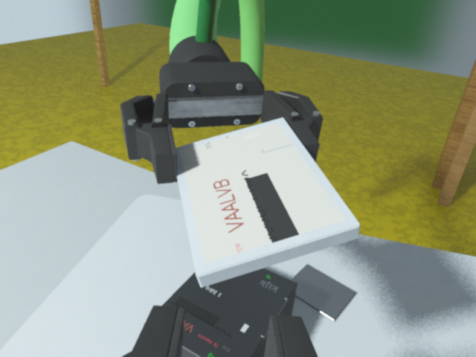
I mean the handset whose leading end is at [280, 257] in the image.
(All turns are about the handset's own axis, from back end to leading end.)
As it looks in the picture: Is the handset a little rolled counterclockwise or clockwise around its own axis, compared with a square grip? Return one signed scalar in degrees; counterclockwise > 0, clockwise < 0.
14
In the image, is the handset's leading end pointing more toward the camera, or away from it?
toward
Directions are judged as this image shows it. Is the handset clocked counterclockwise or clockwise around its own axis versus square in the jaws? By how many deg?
14° counterclockwise
